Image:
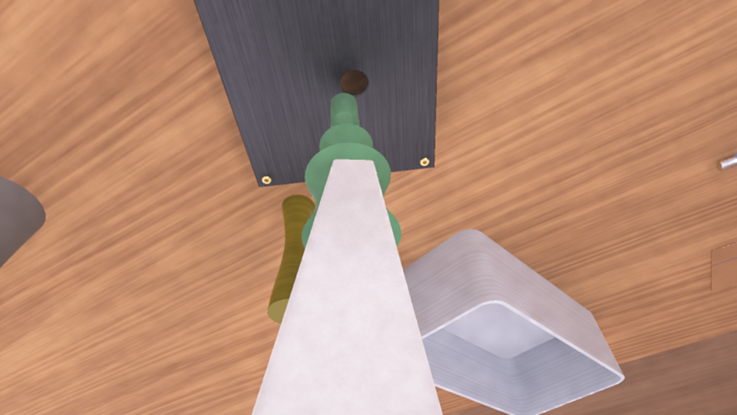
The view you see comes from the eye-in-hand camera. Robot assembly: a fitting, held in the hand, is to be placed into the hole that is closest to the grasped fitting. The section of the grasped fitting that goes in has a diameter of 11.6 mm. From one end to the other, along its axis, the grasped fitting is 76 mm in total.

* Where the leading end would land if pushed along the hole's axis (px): [342, 91]
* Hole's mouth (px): [354, 83]
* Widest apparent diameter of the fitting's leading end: 26 px
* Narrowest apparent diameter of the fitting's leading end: 23 px
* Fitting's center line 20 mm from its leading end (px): [345, 131]

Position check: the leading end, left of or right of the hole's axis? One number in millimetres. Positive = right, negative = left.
-5.4

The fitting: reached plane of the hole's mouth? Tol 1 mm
No
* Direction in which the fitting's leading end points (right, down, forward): [-0.07, -0.69, 0.72]
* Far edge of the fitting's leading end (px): [344, 115]

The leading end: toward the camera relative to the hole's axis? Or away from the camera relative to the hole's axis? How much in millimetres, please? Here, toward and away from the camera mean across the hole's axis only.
3.2 mm away
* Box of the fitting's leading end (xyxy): [330, 92, 356, 116]
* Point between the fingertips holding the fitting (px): [352, 198]
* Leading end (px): [343, 104]
